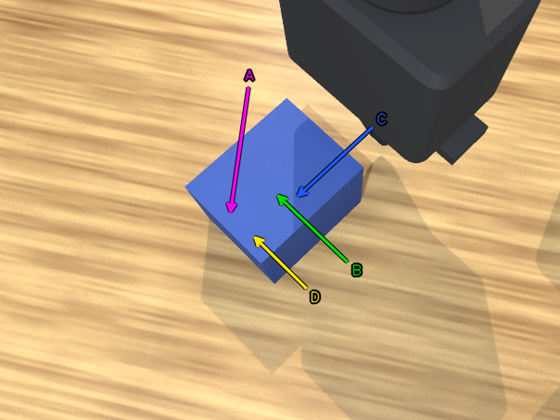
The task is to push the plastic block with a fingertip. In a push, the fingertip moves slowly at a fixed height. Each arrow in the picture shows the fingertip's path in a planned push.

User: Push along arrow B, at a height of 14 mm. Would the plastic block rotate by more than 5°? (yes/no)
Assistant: no
